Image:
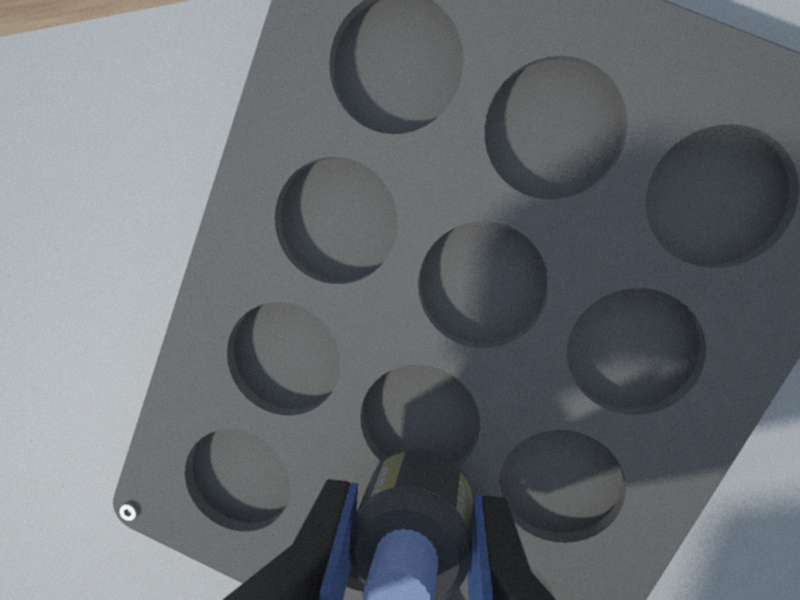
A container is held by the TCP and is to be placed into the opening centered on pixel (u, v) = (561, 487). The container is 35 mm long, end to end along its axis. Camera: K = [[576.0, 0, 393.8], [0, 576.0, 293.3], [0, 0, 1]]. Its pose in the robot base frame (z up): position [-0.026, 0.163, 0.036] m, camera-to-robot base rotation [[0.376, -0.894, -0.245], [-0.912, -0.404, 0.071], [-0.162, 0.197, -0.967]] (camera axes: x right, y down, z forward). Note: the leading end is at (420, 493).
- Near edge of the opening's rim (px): (562, 429)
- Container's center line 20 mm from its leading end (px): (409, 547)
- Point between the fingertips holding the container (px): (412, 522)
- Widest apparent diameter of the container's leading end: 87 px
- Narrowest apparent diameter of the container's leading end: 78 px
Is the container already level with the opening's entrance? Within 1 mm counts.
Yes
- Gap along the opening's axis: 0.4 mm
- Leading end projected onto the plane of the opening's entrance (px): (421, 492)
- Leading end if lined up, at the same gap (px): (561, 488)
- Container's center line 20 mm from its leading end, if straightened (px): (408, 549)
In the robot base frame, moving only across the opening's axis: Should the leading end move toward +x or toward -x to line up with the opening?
+x
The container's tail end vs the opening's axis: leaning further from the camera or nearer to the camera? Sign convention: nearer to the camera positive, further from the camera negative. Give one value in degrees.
1
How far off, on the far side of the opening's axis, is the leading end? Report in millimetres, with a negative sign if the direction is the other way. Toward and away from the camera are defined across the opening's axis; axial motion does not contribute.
3.2
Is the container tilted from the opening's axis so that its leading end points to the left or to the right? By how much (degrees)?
0°
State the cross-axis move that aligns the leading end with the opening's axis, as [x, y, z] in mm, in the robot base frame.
[15.2, -26.3, 0.0]
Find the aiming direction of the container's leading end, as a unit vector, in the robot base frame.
[-0.03, 0.00, -1.00]
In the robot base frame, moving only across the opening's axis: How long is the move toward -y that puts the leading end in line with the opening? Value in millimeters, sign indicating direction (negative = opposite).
26.3
